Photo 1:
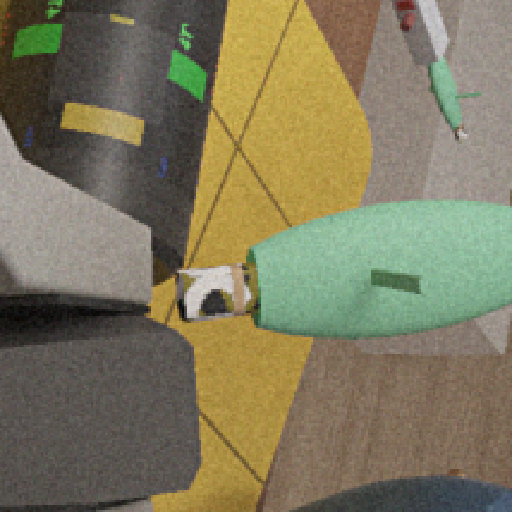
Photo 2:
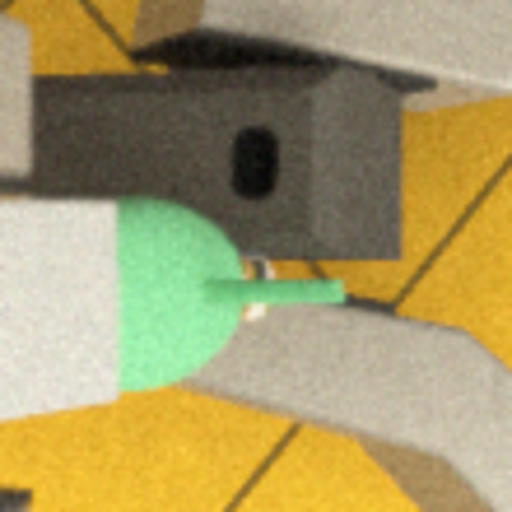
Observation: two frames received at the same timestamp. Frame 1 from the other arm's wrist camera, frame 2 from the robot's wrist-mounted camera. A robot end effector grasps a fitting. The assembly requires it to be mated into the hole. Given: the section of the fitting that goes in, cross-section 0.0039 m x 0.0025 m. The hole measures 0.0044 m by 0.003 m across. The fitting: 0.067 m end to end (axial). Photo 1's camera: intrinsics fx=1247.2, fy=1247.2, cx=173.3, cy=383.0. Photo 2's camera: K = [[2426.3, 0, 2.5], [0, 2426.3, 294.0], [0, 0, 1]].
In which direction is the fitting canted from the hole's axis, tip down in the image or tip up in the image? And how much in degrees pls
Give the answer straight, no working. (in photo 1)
Down, 2°
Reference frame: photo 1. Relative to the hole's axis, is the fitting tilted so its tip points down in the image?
Yes
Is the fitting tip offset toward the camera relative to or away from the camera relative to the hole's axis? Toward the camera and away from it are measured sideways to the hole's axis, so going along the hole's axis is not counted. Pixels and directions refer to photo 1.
Toward
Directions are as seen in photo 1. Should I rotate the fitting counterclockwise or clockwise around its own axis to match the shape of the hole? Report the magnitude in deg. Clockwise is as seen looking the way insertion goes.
Clockwise, 1°
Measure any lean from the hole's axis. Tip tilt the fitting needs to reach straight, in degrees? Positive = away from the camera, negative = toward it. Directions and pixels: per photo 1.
+2°
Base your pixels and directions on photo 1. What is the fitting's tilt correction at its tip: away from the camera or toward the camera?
The tip needs 2° away from the camera.
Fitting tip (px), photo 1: [180, 297]
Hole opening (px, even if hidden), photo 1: [185, 396]
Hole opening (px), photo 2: [254, 163]
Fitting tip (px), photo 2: [253, 285]
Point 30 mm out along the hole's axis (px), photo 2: [71, 136]
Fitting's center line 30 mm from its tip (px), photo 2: [48, 300]
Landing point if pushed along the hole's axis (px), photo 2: [254, 285]
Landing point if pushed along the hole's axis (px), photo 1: [178, 297]
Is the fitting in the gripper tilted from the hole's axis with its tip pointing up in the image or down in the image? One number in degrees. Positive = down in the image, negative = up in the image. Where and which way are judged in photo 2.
-1
